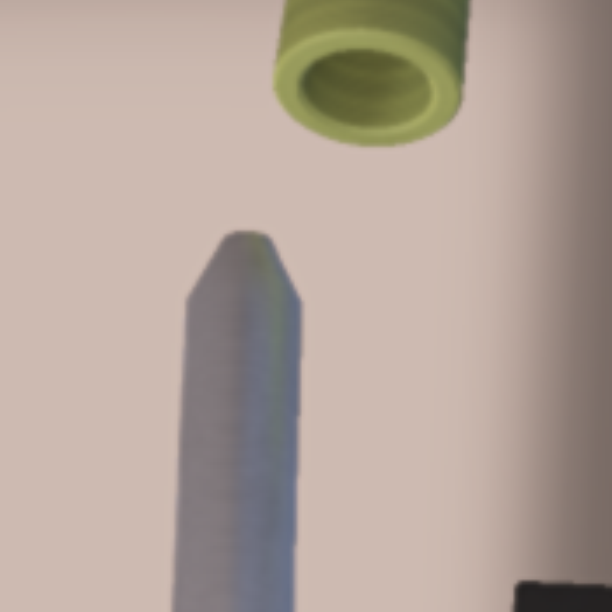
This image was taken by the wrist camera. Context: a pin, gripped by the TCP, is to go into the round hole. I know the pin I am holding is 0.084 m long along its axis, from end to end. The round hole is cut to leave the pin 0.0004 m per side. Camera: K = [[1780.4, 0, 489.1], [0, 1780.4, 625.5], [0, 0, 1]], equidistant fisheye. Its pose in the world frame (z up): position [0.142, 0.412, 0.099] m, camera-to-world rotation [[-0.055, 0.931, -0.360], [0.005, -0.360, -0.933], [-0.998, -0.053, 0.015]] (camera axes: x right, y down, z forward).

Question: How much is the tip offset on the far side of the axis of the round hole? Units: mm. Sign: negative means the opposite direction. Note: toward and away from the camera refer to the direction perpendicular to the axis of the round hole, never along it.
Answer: 10.9
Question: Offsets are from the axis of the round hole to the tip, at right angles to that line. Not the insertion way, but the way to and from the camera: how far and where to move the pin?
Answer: 10.9 mm closer to the camera
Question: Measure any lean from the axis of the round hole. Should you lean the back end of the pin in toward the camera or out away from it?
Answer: toward
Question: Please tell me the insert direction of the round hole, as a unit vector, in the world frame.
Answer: [-1.00, 0.00, 0.00]
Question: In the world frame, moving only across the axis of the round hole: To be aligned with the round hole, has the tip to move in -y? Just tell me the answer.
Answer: No
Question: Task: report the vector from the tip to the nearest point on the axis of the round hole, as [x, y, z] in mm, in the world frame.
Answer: [0.0, 9.5, -9.8]
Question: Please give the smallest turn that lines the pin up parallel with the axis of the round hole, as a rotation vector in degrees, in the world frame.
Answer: [0, -3, 10]
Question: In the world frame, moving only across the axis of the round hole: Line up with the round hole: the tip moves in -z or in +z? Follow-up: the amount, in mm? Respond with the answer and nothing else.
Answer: -z, 9.8 mm
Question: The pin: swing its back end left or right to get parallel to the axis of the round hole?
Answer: Left
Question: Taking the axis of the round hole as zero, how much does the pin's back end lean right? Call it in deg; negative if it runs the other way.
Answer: 5
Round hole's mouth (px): (367,93)
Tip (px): (247,240)
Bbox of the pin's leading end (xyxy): [222, 230, 272, 249]
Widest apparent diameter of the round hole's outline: 130 px
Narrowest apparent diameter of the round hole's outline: 79 px
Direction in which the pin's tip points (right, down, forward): [0.00, -0.98, 0.19]
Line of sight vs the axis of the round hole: 52°
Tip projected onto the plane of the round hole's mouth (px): (259,158)
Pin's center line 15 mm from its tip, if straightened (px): (225,398)
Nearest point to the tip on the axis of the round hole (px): (357,178)
